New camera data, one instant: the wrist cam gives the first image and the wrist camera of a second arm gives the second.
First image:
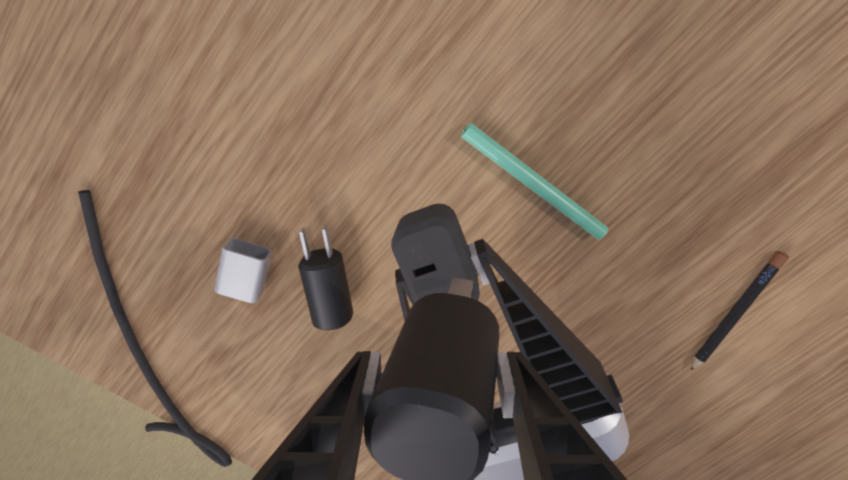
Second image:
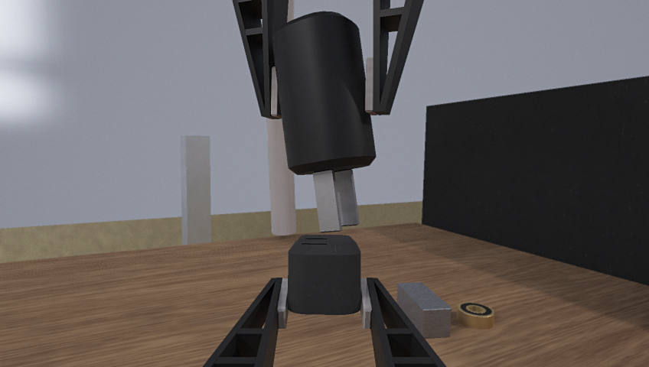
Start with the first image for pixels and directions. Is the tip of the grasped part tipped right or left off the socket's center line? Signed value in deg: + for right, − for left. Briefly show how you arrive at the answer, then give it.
Tip at x=460, y=298
50 mm back along its center line: x=432, y=409
If it were straight, that would be at x=462, y=401
The difference has a component of 29.4 px left
At about 4.69 px/mm, that's 29.4 / 4.69 = 6.3 mm
Its back end leans asin(6.3 / 50) = 7° that way, so its tip points right
Final answer: 7
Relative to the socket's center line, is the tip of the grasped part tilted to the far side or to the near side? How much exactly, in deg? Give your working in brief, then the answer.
Tip at x=460, y=298
50 mm back along its center line: x=432, y=409
If it were straight, that would be at x=462, y=401
The difference has a component of 10.9 px to the far side
At about 3.92 px/mm, that's 10.9 / 3.92 = 2.8 mm
Its back end leans asin(2.8 / 50) = 3° that way, so its tip points to the near side
Final answer: near side, 3°
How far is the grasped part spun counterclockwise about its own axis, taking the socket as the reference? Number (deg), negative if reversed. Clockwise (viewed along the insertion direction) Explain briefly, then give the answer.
Across its tip, its midline runs from x=450, y=297 to x=470, y=300
Matched to the socket, that would run from x=450, y=301 to x=469, y=296
So it's rolled about 27° clockwise
Final answer: -27
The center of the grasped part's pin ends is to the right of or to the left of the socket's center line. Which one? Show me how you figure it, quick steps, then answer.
Tip at x=460, y=298, socket at x=431, y=287
Gap along the axis ≈ 4.4 mm
Pushed straight in, it lands at x=460, y=292
Its miss has a component of 28.6 px right
Scale that way ≈ 3.15 px/mm
Offset = 28.6 / 3.15 = 9.1 mm
Final answer: right
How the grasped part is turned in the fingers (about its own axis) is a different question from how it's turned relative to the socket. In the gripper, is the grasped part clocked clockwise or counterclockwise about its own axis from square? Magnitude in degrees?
clockwise, 6°
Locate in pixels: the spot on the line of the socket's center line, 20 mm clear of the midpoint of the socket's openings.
x=428, y=317
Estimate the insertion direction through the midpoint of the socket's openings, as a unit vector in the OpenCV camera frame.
[0.06, -0.32, 0.94]
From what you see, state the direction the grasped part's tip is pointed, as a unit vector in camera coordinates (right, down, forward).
[0.19, -0.37, 0.91]
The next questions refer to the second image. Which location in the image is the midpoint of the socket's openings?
x=315, y=241
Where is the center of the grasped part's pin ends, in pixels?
x=340, y=228
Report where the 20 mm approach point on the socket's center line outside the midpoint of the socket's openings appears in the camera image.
x=315, y=177
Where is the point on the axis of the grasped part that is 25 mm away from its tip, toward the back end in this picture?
x=330, y=146
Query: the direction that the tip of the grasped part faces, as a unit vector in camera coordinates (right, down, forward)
[0.13, 0.99, -0.03]
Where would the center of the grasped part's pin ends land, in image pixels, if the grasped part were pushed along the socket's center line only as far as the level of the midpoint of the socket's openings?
x=340, y=243
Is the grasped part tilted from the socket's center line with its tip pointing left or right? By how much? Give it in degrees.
right, 8°
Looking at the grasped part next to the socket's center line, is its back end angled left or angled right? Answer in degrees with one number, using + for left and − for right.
8
